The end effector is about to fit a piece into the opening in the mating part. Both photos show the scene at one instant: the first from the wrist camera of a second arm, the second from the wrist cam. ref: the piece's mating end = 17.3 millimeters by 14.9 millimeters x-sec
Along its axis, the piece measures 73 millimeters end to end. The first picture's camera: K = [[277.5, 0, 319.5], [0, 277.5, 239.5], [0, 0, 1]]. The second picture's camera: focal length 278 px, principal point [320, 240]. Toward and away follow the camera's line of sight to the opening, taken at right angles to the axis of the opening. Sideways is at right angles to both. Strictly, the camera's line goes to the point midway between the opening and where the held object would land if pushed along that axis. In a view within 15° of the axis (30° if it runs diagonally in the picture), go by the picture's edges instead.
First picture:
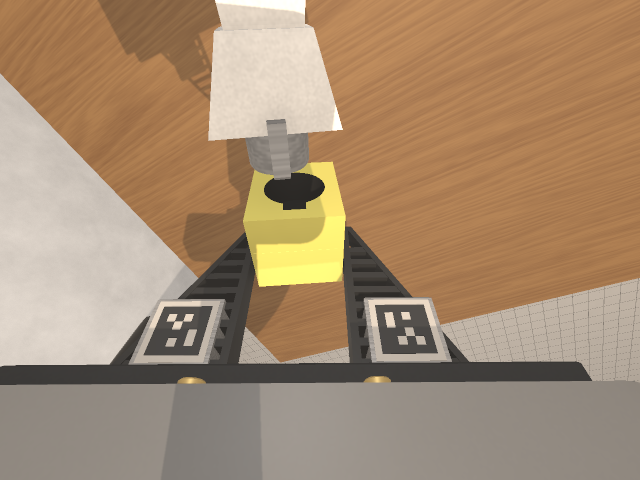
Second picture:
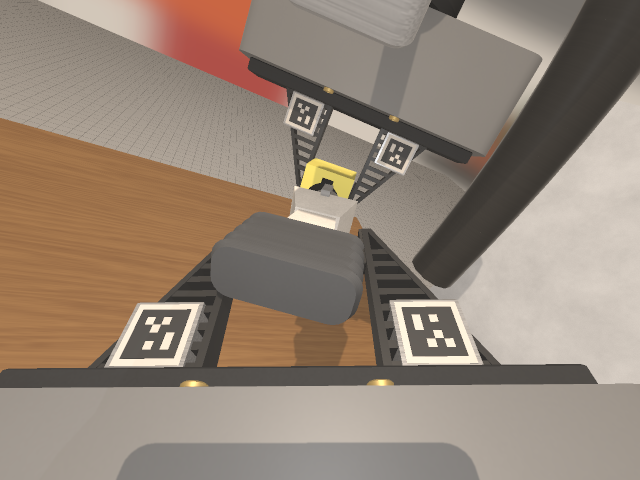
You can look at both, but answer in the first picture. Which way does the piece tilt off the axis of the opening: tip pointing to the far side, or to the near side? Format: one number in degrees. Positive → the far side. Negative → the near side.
0.0

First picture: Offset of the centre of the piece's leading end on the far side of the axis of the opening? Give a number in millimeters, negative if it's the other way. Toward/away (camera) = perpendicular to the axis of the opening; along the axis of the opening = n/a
-0.7

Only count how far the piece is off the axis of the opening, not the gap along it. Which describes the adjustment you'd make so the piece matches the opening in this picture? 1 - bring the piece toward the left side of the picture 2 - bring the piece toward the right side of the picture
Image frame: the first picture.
2

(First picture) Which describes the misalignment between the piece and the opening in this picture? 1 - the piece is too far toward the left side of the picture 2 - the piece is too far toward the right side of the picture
1

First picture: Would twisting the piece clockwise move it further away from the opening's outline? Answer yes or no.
No

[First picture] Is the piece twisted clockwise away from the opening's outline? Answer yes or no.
No
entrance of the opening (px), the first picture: [294, 187]
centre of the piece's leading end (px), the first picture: [280, 161]
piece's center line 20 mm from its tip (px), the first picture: [269, 71]
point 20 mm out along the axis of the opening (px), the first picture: [287, 110]
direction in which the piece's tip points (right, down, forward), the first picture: [0.02, 0.75, 0.66]
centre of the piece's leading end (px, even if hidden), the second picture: [325, 204]
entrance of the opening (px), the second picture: [321, 199]
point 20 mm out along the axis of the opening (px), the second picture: [314, 211]
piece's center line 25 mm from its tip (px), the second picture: [316, 221]
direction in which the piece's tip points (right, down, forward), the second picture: [0.16, -0.38, 0.91]
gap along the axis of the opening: 8.1 mm
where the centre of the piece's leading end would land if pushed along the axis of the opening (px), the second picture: [327, 200]
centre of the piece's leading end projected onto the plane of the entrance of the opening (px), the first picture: [283, 189]
